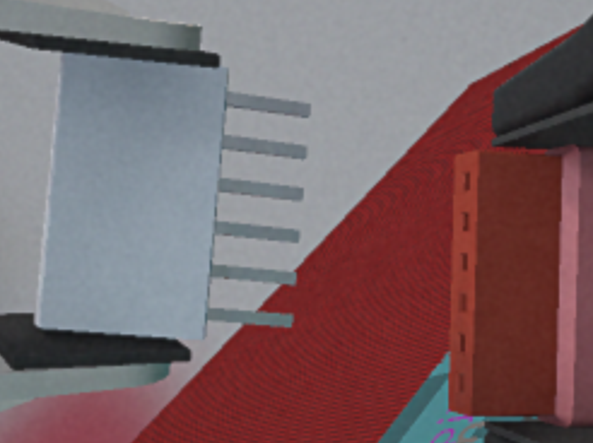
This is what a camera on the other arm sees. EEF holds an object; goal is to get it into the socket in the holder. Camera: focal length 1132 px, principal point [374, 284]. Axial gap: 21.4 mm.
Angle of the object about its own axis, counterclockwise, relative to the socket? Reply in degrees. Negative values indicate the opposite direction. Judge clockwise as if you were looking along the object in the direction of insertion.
+1.1
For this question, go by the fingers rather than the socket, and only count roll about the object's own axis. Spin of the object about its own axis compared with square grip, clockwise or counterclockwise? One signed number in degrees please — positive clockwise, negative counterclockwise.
-14.3
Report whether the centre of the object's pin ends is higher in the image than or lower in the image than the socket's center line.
Higher
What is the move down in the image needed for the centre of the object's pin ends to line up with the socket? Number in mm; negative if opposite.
+8
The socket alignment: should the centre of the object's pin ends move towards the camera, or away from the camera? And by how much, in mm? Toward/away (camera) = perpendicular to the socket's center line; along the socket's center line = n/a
0 mm
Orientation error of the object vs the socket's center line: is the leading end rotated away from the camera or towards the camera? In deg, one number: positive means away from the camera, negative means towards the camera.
0.0
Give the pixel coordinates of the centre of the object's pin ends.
[300, 215]
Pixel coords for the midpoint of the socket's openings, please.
[462, 283]
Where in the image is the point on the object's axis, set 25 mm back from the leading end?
[86, 191]
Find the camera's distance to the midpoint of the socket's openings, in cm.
14.3 cm
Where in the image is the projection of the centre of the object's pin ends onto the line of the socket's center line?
[298, 278]
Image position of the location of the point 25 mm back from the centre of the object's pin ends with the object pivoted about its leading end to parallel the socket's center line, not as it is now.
[85, 205]
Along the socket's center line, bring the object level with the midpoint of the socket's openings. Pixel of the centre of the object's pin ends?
[464, 223]
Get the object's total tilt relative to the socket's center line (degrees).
3.9°
